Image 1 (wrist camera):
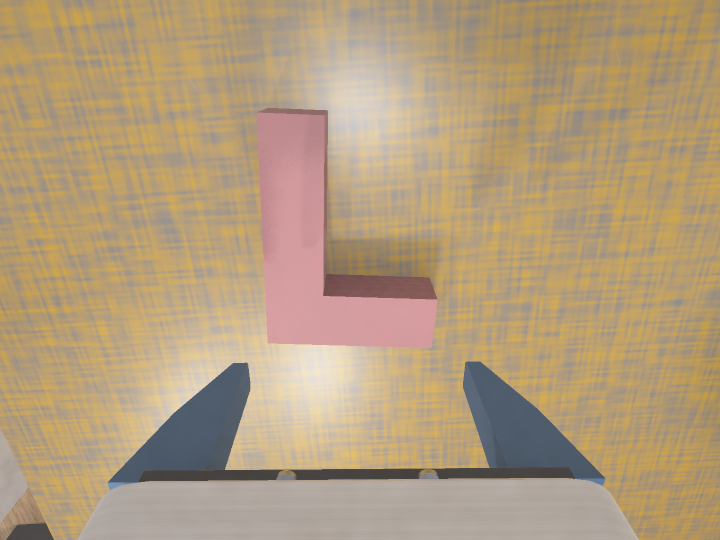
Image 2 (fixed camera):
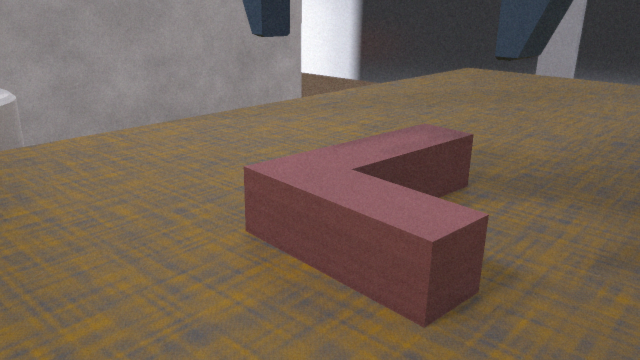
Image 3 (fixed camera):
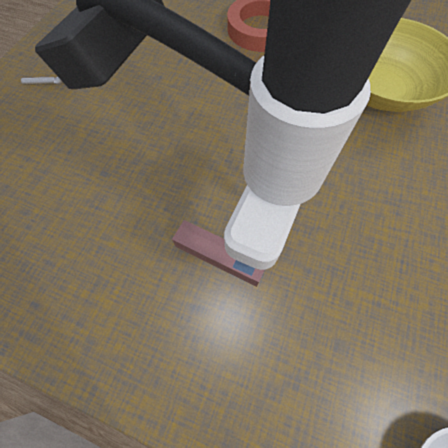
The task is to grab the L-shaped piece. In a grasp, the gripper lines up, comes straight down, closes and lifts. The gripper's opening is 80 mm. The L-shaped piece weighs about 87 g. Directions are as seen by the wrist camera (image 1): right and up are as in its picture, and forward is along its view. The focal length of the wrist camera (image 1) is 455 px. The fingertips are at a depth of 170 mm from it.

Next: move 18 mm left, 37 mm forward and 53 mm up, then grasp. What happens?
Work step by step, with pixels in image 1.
Open fingertips: (230, 239) and (406, 238)
Their height above the table: 11 mm
Way in: clear.
The fingers overlap it by 13 mm from their tips.
Width at the pads: 26 mm
Once gripped, the pads press on it head-on.
Weight: about 87 g
Center of mass: (325, 259), 16 mm horizontally from the middle of where it's gripped
The pads can hold that.
Answer: It's held firmly, and lifts cleanly.

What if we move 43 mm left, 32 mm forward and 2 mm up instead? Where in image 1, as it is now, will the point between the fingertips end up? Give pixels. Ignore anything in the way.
(261, 353)

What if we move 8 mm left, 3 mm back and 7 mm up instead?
(335, 356)

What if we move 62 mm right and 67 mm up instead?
(521, 194)

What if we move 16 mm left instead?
(315, 374)

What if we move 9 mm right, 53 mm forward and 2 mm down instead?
(375, 353)

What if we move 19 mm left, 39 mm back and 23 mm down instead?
(288, 486)

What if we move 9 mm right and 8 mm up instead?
(380, 353)

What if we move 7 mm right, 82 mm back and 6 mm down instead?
(392, 504)
